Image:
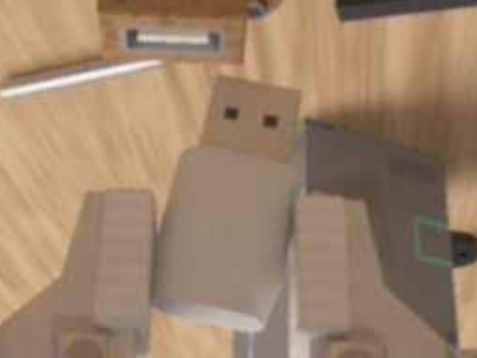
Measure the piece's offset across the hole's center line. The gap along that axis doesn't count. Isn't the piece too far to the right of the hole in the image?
Yes
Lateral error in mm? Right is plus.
12.0 mm
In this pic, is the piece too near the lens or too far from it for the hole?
Too far
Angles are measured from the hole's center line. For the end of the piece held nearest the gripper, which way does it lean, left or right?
left
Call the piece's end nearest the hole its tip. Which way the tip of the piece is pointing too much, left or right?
It points too much to the right.
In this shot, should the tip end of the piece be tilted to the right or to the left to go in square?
It should be tilted to the left.
